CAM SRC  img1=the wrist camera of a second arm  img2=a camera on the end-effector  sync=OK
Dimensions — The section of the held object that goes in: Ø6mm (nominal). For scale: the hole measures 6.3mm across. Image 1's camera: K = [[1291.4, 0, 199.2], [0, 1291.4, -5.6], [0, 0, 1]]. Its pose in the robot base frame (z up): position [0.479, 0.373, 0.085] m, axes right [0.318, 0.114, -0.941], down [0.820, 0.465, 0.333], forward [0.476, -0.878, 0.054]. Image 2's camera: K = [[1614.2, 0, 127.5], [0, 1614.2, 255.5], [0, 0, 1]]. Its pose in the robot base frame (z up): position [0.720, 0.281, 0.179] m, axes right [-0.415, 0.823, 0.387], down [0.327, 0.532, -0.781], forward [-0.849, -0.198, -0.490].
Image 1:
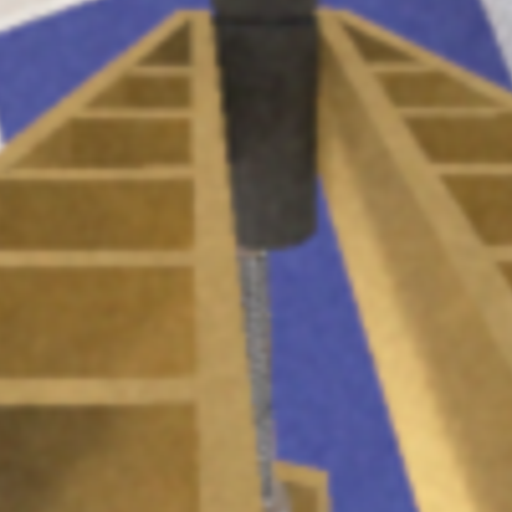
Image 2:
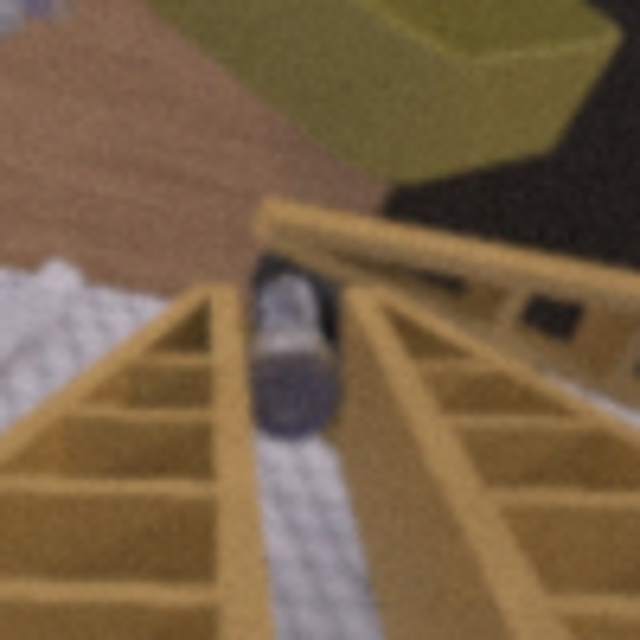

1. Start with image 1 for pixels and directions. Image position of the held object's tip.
x=241, y=246
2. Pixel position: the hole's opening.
x=265, y=230
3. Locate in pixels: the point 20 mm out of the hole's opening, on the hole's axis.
x=265, y=400
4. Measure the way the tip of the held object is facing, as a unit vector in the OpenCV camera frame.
[-0.03, -0.96, -0.27]
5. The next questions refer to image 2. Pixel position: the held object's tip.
x=287, y=305
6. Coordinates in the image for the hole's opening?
x=306, y=331
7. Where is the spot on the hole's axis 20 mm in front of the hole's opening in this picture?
x=317, y=377
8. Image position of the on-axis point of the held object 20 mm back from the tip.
x=288, y=349
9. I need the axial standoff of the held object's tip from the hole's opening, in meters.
0.0035
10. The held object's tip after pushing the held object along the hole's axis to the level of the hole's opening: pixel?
x=285, y=298
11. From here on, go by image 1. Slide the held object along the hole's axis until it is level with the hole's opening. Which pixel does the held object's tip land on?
x=241, y=217
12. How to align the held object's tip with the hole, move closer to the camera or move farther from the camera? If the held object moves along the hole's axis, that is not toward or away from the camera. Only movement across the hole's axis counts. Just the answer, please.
closer
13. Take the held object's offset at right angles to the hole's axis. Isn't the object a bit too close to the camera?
No
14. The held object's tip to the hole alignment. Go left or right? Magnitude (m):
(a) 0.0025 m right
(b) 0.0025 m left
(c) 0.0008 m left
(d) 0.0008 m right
a
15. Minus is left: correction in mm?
2.5 mm
